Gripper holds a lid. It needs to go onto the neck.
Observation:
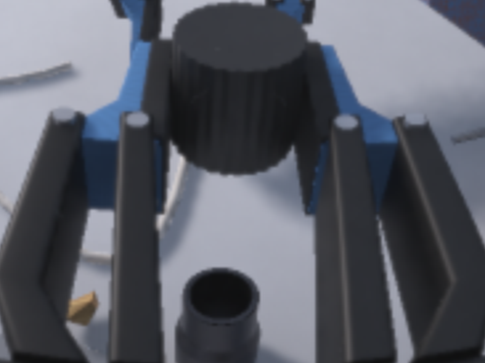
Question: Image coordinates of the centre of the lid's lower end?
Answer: (233, 134)
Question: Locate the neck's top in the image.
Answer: (221, 294)
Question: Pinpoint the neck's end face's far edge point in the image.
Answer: (223, 267)
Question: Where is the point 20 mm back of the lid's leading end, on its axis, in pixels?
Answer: (237, 71)
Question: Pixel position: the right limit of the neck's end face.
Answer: (258, 296)
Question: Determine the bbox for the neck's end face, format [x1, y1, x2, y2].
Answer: [183, 267, 258, 323]
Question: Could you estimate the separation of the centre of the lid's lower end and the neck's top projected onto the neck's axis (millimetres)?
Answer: 71 mm
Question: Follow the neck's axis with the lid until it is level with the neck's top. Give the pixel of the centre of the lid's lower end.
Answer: (221, 293)
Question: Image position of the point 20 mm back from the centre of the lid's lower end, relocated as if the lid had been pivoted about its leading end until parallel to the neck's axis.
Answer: (237, 71)
